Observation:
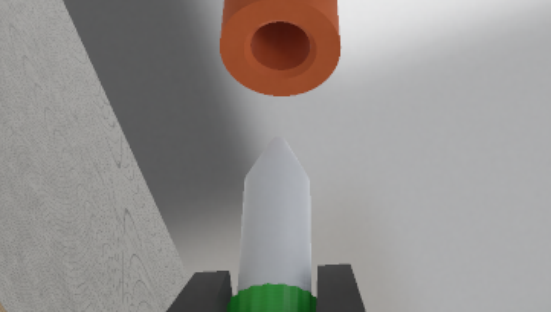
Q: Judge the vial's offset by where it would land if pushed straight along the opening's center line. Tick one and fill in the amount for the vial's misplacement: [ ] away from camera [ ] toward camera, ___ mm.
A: Away from camera, 1.5 mm
